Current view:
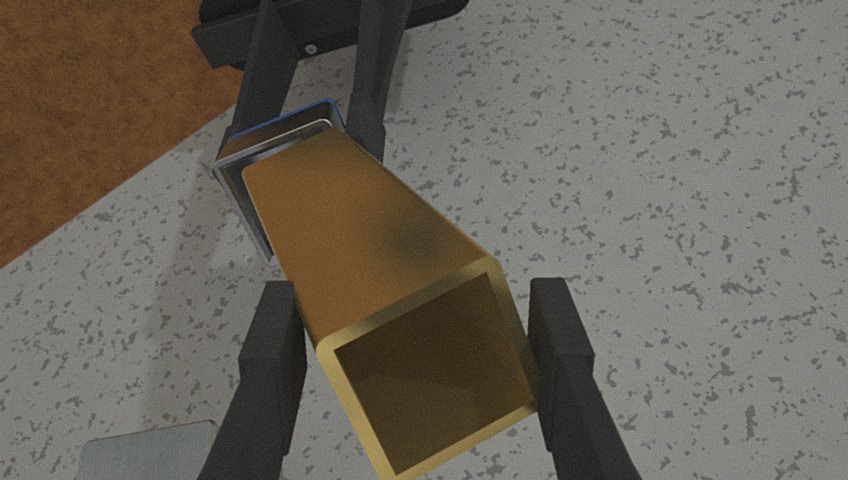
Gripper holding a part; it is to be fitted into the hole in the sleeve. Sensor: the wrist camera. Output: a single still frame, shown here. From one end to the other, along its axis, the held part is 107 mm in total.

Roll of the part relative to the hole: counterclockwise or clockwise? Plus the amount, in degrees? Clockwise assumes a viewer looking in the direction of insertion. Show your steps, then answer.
Across its tip, its midline runs from (262, 217) to (359, 172)
Matched to the hole, that would run from (263, 218) to (359, 171)
So it's rolled about 1° clockwise
Final answer: clockwise, 1 degree
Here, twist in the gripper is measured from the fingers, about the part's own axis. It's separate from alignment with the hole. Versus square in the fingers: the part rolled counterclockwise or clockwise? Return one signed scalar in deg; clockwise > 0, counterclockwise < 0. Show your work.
Across its tip, its midline runs from (262, 217) to (359, 172)
Square in the fingers, that would run from (257, 199) to (363, 189)
So it's rolled about 21° counterclockwise
Final answer: -21
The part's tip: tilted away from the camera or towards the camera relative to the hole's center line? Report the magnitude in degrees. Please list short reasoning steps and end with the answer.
Tip at (311, 194)
50 mm back along its center line: (353, 253)
If it were straight, that would be at (296, 275)
The difference has a component of 29.5 px towards the camera
At about 4.09 px/mm, that's 29.5 / 4.09 = 7.2 mm
Its rear end leans asin(7.2 / 50) = 8° that way, so its tip points away from the camera
Final answer: away, 8 degrees
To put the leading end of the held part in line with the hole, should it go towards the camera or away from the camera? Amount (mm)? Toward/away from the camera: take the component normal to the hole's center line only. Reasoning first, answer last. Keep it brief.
Tip at (311, 194), hole at (296, 196)
Gap along the axis ≈ 12.7 mm
Pushed straight in, it lands at (314, 179)
Its miss has a component of 20.2 px towards the camera
Scale that way ≈ 3.14 px/mm
Offset = 20.2 / 3.14 = 6.4 mm
Final answer: away, 6.4 mm
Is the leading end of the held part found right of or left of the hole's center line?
right
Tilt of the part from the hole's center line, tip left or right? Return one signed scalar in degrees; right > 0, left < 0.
-13
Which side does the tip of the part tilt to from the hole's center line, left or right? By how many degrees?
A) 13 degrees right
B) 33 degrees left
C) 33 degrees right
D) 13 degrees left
D
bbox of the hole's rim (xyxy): [224, 130, 364, 257]
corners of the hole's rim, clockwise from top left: (224, 169), (322, 130), (364, 221), (271, 257)
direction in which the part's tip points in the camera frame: [-0.31, -0.31, 0.90]
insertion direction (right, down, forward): [-0.07, -0.40, 0.91]
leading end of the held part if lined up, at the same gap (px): (292, 212)
